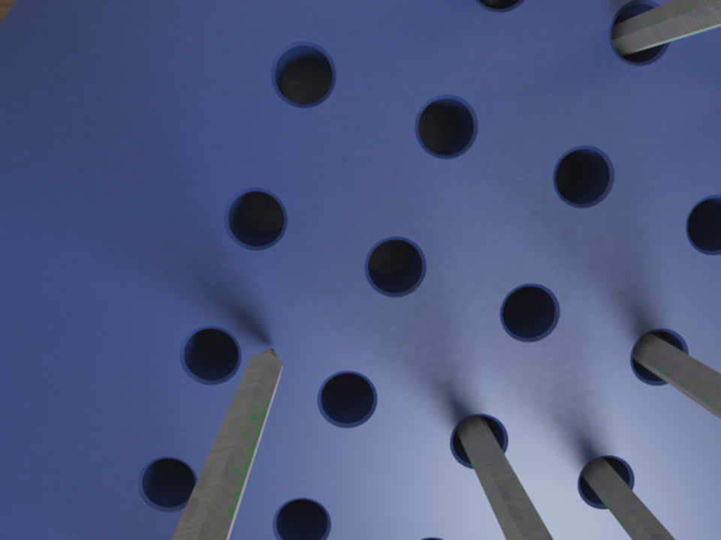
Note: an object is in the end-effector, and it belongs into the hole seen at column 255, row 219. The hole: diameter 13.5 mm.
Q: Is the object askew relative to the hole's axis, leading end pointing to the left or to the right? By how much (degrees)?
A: Right, 4°
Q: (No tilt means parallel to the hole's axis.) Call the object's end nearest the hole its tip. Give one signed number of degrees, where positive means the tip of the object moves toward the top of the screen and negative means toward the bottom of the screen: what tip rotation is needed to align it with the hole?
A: -6
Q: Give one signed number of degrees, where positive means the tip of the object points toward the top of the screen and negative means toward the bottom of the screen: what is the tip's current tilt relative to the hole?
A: 6
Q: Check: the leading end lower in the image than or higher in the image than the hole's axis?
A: Lower
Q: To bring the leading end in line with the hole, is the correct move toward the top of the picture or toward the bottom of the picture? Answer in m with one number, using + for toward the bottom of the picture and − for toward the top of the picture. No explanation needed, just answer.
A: -0.0322
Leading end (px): [272, 350]
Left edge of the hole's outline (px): [227, 219]
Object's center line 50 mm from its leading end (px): [233, 453]
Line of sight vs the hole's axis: 8°
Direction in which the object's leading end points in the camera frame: [0.02, -0.27, 0.96]
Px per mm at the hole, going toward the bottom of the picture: 4.1
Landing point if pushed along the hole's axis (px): [272, 348]
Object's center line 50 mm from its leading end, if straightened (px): [252, 426]
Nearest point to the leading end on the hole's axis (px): [255, 220]
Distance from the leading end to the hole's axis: 0.0324 m
